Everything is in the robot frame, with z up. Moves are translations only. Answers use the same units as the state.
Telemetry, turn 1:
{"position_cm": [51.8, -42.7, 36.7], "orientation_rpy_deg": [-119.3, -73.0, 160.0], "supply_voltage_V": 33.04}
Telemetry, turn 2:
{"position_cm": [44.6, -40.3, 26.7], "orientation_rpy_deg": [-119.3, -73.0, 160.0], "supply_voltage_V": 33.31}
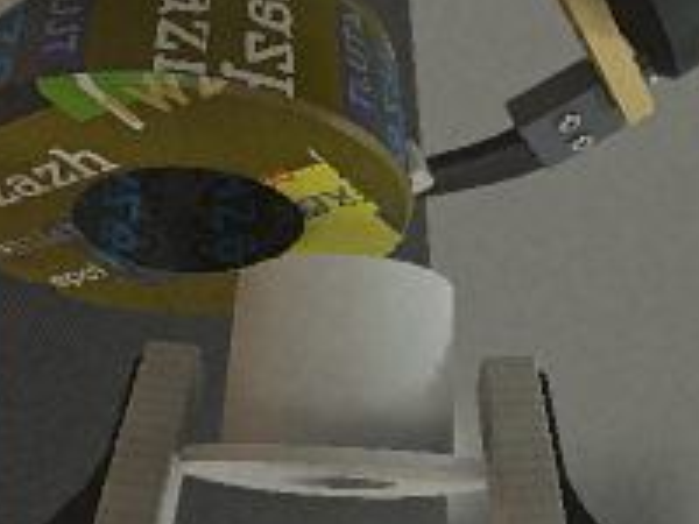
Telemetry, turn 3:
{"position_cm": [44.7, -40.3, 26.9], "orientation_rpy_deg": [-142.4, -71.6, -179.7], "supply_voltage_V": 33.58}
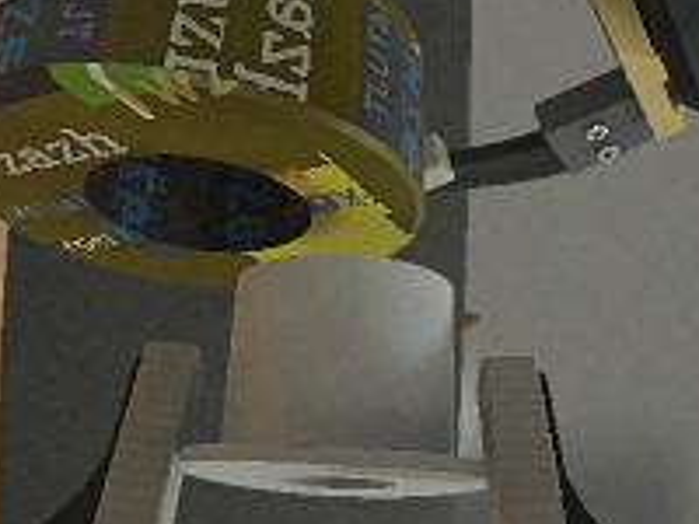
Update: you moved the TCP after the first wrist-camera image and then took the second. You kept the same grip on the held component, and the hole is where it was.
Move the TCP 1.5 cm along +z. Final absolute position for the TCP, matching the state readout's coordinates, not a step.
[44.7, -40.3, 28.4]

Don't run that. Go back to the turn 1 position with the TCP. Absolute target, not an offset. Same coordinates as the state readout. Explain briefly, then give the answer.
Now at [44.7, -40.3, 26.9]
Move by [7.1, -2.4, 9.8]
x: 44.7 + 7.1 = 51.8
y: -40.3 - 2.4 = -42.7
z: 26.9 + 9.8 = 36.7
So: [51.8, -42.7, 36.7]
